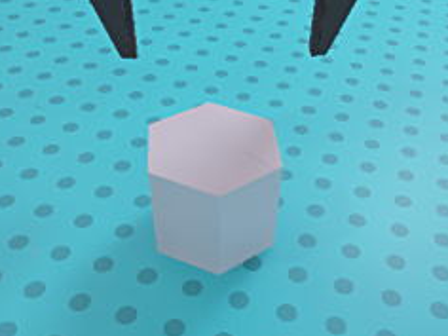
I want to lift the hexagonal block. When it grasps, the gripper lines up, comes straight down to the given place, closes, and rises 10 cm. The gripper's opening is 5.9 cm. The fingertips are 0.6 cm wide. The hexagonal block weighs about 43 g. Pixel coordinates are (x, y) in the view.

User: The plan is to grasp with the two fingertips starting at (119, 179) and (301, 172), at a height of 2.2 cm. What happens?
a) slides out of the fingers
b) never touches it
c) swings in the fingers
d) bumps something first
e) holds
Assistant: e
